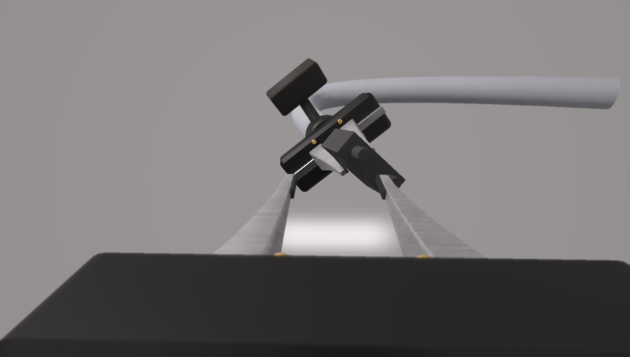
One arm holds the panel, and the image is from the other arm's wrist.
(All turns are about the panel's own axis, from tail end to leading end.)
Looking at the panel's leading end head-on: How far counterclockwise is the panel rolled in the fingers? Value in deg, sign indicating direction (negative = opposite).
11
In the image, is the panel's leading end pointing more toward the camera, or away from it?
toward
